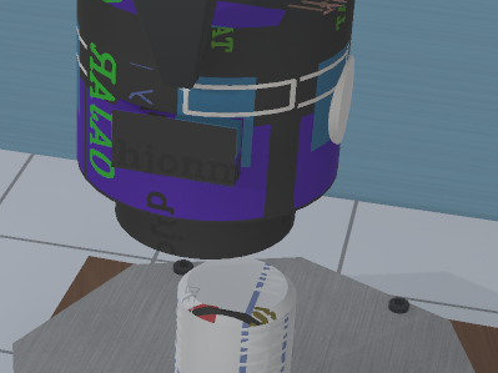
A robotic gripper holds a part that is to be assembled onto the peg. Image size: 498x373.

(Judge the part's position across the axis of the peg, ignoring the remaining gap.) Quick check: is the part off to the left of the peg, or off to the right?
It's off to the left.
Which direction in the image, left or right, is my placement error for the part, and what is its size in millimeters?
Left, 7.5 mm
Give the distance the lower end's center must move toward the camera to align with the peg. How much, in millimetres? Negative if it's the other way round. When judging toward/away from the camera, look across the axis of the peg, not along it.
-7.4
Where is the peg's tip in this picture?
(237, 284)
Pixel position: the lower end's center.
(205, 212)
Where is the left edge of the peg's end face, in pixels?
(187, 281)
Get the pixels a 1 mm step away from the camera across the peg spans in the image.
2.6
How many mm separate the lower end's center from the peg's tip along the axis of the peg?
21.9 mm
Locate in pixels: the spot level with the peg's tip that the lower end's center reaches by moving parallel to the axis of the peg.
(200, 301)
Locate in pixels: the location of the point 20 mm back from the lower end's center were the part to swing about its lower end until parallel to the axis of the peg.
(209, 124)
